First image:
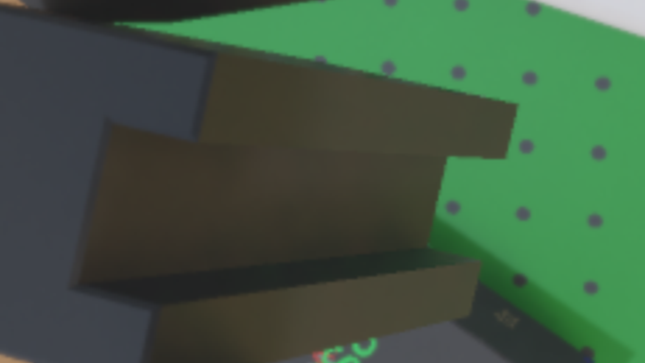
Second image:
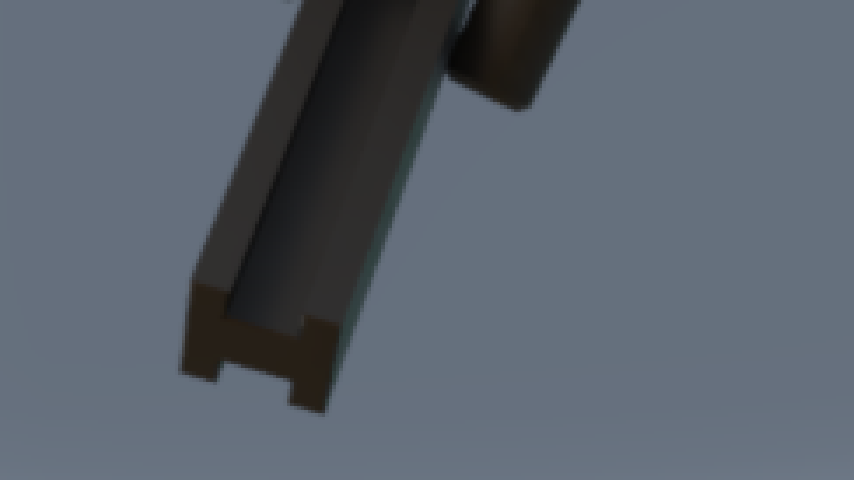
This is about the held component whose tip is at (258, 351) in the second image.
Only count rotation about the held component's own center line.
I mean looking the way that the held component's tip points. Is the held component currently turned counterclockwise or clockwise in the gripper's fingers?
Clockwise
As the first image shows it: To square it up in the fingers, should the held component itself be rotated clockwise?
No
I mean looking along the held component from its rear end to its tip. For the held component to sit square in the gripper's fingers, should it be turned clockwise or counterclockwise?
Counterclockwise
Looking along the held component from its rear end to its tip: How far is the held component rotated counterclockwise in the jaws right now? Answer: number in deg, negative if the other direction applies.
-13
